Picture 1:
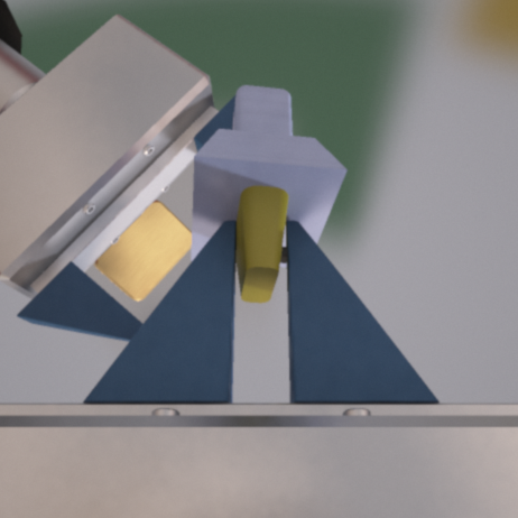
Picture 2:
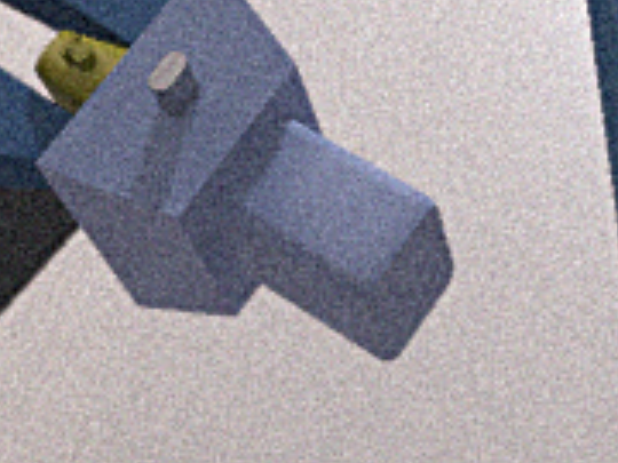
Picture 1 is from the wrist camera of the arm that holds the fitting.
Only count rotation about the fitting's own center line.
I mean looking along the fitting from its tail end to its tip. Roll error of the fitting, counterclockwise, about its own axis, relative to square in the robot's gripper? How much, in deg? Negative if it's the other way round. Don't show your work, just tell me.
-8
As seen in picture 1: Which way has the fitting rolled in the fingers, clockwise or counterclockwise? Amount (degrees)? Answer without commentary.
8° clockwise
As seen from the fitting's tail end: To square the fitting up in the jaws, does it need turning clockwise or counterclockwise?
Counterclockwise
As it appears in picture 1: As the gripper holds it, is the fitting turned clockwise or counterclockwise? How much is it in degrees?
8° clockwise
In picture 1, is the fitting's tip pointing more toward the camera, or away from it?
Away
